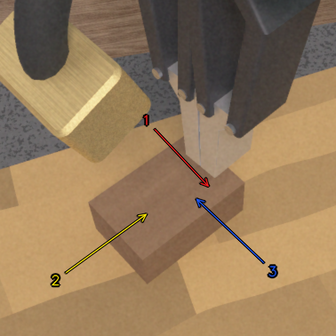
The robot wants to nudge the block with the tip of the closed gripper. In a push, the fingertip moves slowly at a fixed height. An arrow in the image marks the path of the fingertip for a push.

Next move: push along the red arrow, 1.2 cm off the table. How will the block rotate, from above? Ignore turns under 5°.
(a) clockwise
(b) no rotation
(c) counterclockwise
a
